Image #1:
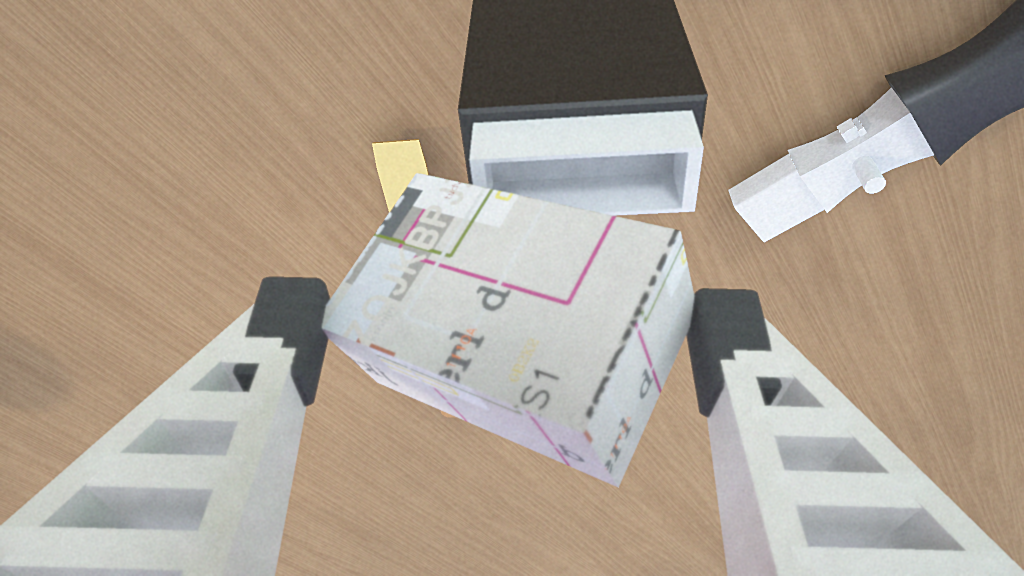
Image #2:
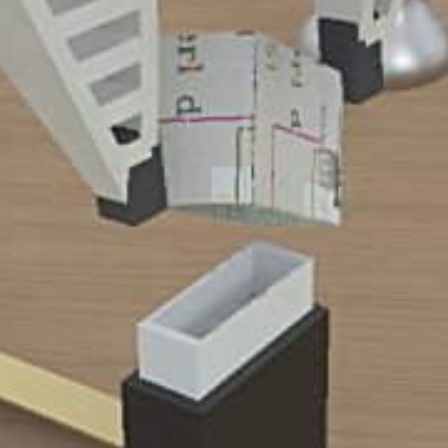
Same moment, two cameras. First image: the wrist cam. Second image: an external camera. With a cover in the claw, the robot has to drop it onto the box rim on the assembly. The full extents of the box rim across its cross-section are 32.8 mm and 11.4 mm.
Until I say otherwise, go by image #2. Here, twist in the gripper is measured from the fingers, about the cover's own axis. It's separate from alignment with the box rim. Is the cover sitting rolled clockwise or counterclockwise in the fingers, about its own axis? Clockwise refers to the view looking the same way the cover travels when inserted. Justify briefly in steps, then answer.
Across its leading end, its midline runs from [197, 216] to [298, 215]
Square in the fingers, that would run from [209, 217] to [286, 213]
So it's rolled about 22° counterclockwise
Final answer: counterclockwise

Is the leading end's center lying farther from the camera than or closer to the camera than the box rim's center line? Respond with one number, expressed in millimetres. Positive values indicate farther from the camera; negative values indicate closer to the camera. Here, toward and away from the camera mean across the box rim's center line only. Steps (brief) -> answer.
Image #2: leading end at [247, 215], box rim at [227, 290]
Image #1: leading end at [553, 237], box rim at [585, 186]
Let g be the gap along the axis, d the offset away from image #2's camera, and s the offset to the right in image #2
s ≈ 3.1 mm
In image #2 it looks 11.9 mm out along the axis: 0.86 g + 0.52 d = 11.9
In image #1 it looks -4.9 mm across the axis (right is positive): -0.86 d - 0.51 s = -4.9
Solving: g = 11.5 mm, d = 3.9 mm
Final answer: 3.9

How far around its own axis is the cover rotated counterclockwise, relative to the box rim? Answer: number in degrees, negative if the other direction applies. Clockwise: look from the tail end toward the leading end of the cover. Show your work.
Across its leading end, its midline runs from [197, 216] to [298, 215]
Matched to the box rim, that would run from [202, 216] to [293, 214]
So it's rolled about 11° counterclockwise
Final answer: 11

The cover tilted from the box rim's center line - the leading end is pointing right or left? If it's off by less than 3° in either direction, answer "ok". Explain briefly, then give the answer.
Leading end at [247, 215]
20 mm back along its center line: [250, 90]
If it were straight, that would be at [246, 100]
The difference has a component of 4.2 px right
At about 6.4 px/mm, that's 4.2 / 6.4 = 0.7 mm
Its tail end leans asin(0.7 / 20) = 2° that way, so its leading end points left
Final answer: ok

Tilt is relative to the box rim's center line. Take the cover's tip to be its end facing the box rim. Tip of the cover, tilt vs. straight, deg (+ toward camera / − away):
33°

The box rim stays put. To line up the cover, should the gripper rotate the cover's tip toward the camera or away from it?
Rotate the tip 33° away from the camera.
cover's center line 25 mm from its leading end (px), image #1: [462, 398]
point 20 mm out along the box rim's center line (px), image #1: [594, 281]
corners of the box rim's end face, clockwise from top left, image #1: [469, 159], [703, 147], [694, 211], [478, 221]
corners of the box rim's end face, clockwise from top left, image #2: [137, 325], [255, 239], [313, 258], [197, 347]
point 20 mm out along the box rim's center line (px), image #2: [226, 179]
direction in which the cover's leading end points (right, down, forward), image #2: [-0.03, 1.00, -0.08]
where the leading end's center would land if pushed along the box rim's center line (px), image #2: [247, 278]
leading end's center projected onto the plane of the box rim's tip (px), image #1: [551, 186]

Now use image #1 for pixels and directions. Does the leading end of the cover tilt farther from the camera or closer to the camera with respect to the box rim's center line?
closer

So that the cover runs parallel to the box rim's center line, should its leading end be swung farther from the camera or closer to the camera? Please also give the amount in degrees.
farther, 18°

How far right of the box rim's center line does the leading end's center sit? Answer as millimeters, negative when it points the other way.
-5.0
